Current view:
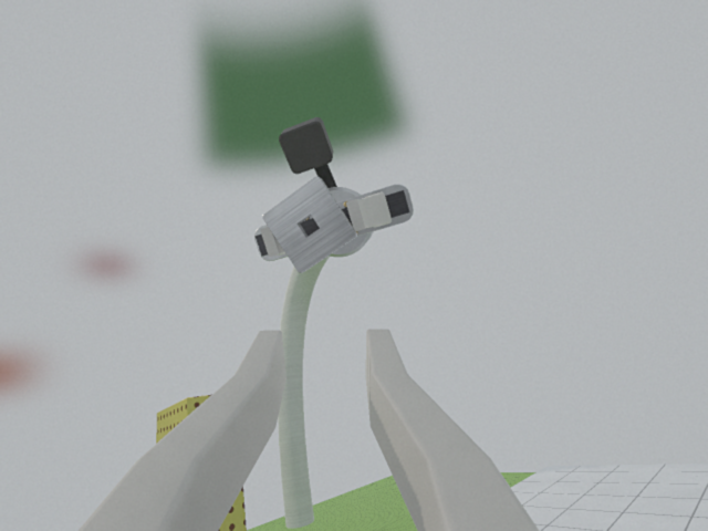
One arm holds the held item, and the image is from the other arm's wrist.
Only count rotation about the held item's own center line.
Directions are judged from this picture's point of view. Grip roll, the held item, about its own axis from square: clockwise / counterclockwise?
counterclockwise
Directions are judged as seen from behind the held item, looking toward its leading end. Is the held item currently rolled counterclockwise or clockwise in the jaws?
clockwise
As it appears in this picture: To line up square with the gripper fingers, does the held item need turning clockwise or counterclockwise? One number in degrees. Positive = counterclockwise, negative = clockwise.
-17
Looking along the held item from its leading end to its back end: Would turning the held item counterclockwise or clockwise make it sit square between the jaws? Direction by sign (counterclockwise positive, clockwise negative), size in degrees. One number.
-17
